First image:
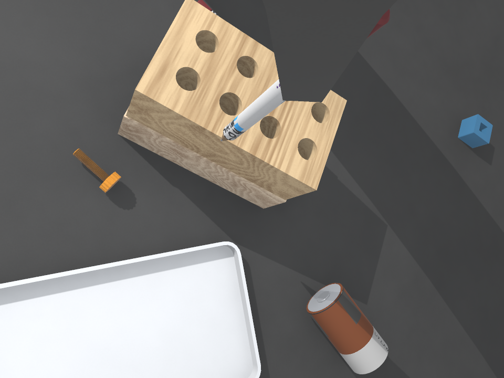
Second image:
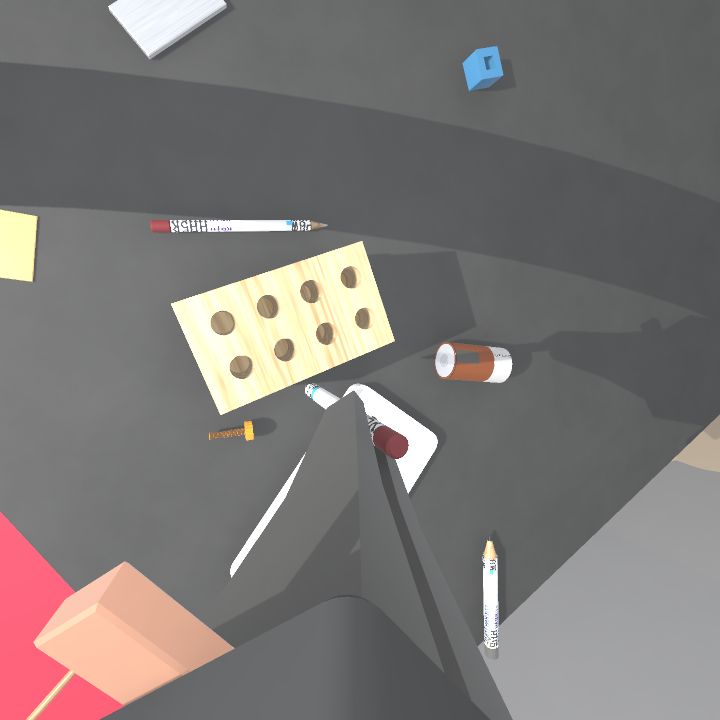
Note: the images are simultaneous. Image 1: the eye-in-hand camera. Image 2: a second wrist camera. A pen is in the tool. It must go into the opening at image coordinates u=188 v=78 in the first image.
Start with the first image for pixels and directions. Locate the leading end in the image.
[221, 140]
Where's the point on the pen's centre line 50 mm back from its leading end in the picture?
[259, 108]
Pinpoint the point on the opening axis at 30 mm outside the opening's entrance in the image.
[204, 53]
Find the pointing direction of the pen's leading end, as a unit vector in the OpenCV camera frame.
[-0.41, 0.17, 0.90]
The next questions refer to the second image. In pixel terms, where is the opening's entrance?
[242, 367]
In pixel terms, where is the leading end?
[306, 386]
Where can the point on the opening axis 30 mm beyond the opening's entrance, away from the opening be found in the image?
[246, 373]
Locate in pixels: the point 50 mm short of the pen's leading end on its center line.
[329, 401]
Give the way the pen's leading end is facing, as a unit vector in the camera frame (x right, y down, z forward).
[-0.36, -0.09, 0.93]
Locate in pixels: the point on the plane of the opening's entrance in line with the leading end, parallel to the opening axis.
[304, 385]
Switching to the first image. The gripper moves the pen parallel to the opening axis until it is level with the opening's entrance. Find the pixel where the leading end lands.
[218, 142]
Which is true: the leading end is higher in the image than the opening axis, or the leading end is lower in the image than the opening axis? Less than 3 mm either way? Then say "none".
Lower
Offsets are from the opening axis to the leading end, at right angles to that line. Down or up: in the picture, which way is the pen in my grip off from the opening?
down
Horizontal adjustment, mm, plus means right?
-18.6 mm
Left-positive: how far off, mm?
-18.6 mm
